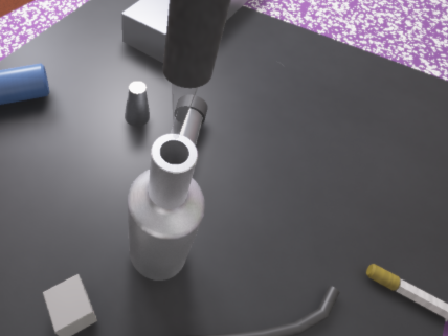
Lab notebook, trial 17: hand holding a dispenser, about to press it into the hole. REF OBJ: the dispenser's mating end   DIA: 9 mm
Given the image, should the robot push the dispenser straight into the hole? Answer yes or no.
Yes. It's lined up and straight, so push it straight in.
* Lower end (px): (175, 137)
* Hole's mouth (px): (174, 152)
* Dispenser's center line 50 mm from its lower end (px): (196, 17)
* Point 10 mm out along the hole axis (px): (177, 136)
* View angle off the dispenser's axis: 36 deg
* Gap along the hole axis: 10.6 mm
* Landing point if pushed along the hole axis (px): (173, 153)
